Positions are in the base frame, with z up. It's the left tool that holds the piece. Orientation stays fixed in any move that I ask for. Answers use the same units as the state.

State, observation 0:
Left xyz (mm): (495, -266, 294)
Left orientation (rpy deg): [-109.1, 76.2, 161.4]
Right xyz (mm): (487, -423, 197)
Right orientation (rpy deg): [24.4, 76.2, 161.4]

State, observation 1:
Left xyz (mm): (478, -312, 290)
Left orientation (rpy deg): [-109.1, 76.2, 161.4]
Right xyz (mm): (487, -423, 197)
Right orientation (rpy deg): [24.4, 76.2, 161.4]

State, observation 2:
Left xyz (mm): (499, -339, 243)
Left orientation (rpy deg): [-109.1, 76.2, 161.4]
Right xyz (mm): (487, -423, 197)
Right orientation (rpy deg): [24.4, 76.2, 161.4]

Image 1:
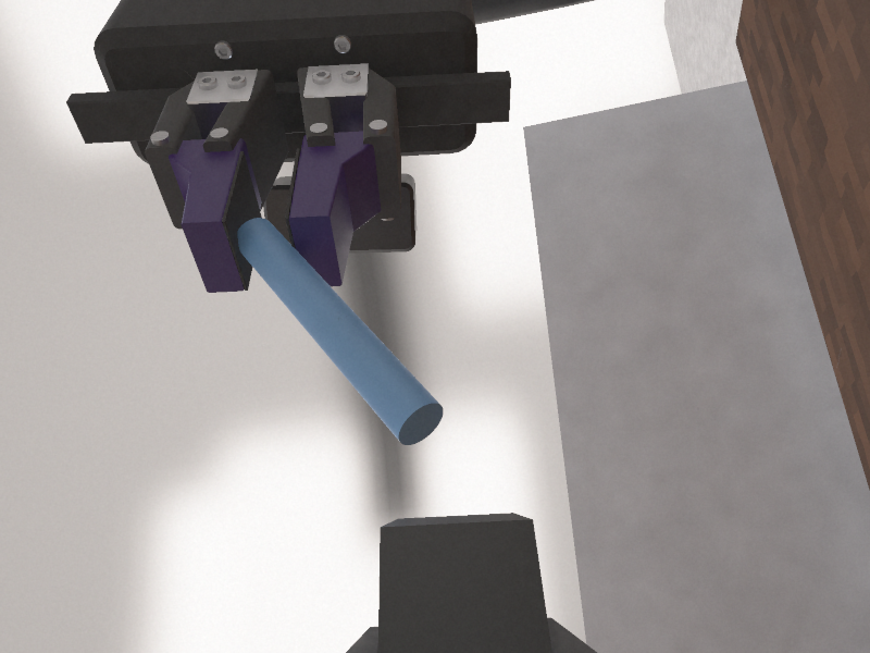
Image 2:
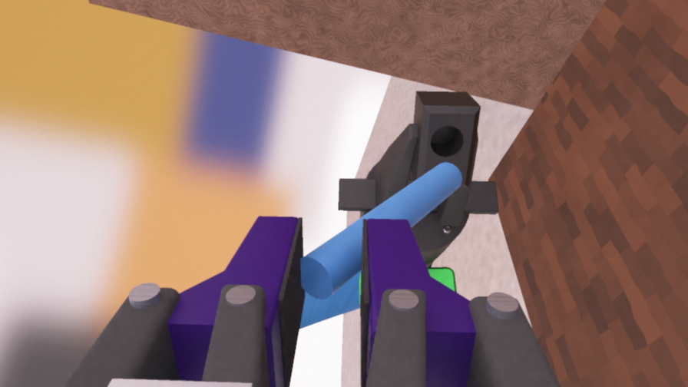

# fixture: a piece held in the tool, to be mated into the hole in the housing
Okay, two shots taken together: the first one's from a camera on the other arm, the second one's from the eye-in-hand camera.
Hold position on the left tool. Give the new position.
(499, -339, 243)
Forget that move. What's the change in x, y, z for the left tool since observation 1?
(21, -27, -47)
